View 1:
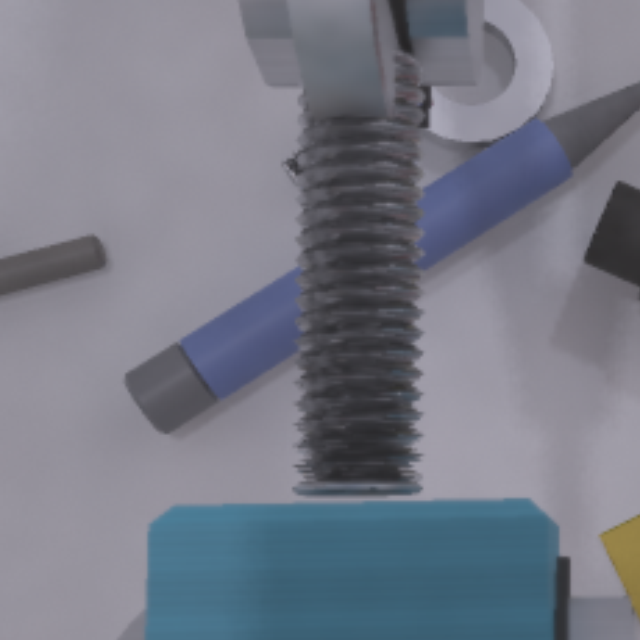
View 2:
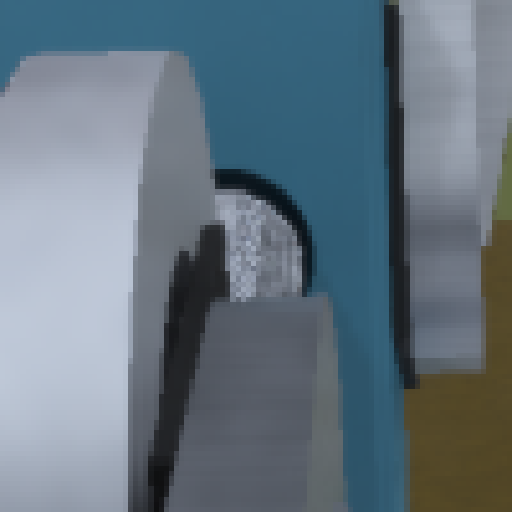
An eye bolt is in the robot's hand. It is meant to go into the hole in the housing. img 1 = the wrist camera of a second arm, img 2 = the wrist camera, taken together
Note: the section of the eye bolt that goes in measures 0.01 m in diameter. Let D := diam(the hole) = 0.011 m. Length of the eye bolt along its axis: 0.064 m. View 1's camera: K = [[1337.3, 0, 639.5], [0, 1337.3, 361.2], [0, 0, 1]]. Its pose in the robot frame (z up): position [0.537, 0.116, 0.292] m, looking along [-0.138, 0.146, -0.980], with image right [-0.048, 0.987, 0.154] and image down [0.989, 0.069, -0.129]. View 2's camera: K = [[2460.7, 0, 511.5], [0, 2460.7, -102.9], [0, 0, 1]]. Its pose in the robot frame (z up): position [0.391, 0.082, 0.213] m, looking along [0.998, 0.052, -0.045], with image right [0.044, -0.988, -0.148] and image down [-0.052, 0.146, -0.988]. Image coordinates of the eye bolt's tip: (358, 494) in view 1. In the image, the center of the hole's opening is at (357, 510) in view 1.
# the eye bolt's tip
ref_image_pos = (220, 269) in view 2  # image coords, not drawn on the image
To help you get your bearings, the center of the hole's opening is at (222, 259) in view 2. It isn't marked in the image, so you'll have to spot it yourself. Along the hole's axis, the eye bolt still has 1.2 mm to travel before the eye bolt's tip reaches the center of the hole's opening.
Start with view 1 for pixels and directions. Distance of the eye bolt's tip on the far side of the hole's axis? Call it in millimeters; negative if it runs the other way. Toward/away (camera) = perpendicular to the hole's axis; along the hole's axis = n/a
0.4
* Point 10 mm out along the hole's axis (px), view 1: (358, 379)
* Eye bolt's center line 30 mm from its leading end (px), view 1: (361, 114)
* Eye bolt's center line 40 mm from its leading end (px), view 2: (134, 459)
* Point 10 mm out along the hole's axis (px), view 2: (205, 295)
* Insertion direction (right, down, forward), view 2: [-0.03, -0.05, 1.00]
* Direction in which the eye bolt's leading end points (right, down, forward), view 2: [-0.03, -0.05, 1.00]
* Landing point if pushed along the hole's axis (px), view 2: (222, 265)
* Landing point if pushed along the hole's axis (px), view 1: (358, 510)
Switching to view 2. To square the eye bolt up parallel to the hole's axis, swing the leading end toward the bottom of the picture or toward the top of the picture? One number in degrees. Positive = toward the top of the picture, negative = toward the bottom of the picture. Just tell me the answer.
0
